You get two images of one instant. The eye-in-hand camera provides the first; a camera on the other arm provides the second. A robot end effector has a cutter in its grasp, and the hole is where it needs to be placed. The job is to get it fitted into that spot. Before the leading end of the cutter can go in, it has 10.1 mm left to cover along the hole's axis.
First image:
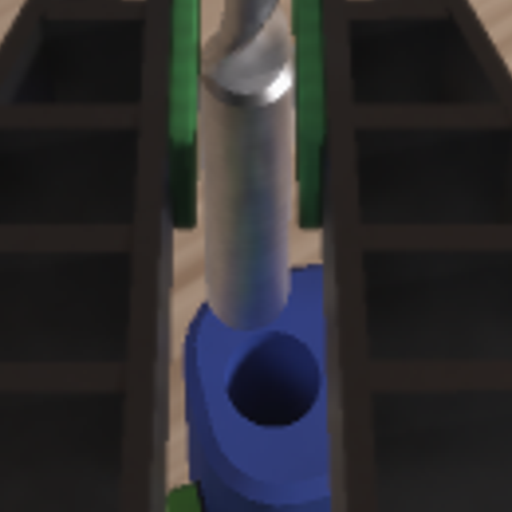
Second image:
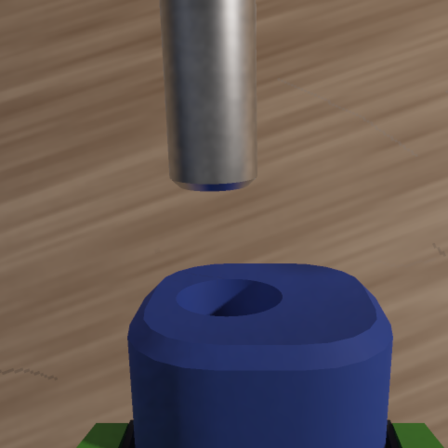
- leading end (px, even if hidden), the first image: x=247, y=293
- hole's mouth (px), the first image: x=272, y=378
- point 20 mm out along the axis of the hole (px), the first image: x=274, y=281
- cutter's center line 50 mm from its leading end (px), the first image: x=246, y=16
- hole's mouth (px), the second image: x=229, y=296
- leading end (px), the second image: x=214, y=184
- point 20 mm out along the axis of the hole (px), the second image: x=226, y=80
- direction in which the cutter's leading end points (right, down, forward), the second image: [0.01, 0.95, 0.30]
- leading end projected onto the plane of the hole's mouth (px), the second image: x=216, y=280
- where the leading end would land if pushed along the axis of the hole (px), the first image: x=247, y=340

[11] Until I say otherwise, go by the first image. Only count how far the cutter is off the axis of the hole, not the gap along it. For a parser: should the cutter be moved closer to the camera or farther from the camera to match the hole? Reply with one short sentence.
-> It should be moved closer to the camera.

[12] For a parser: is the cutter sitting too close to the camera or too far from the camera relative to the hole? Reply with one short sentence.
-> It is too far from the camera.

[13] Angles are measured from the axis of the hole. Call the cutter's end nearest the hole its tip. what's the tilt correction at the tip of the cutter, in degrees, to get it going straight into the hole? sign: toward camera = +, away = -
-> +1.6°

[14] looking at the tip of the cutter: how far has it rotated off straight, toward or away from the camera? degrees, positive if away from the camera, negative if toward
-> +1.6°
